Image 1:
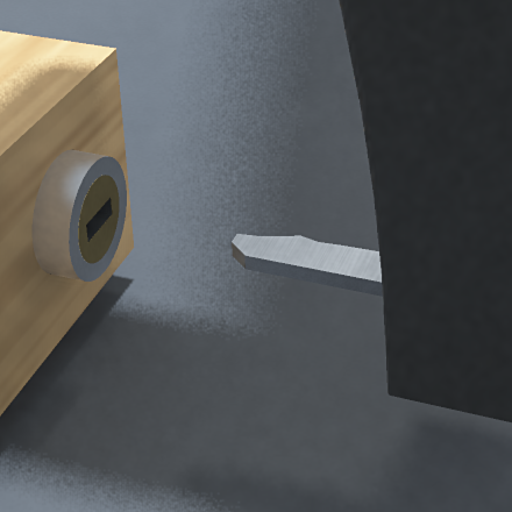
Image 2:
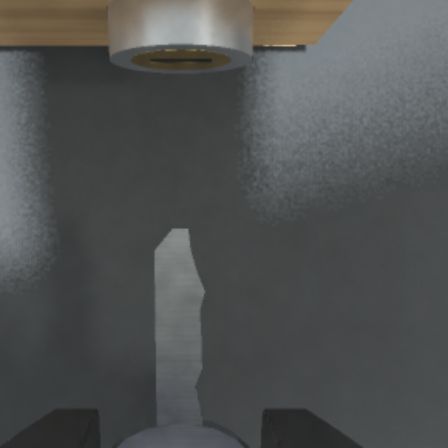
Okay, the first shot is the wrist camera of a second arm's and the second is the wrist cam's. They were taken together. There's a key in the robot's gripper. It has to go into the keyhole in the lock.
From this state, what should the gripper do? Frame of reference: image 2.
It's lined up and straight, so push it straight in.
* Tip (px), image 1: (234, 244)
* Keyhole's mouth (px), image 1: (99, 219)
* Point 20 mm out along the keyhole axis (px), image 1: (224, 243)
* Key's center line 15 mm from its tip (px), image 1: (334, 263)
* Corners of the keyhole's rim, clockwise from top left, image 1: (110, 196), (112, 214), (87, 242), (85, 224)
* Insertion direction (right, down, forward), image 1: [-0.95, -0.19, 0.26]
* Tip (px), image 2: (180, 228)
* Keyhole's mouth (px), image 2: (180, 60)
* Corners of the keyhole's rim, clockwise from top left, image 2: (149, 57), (211, 57), (210, 62), (150, 62)
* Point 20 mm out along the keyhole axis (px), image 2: (180, 217)
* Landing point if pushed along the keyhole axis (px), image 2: (180, 59)
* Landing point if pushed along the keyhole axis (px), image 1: (98, 218)
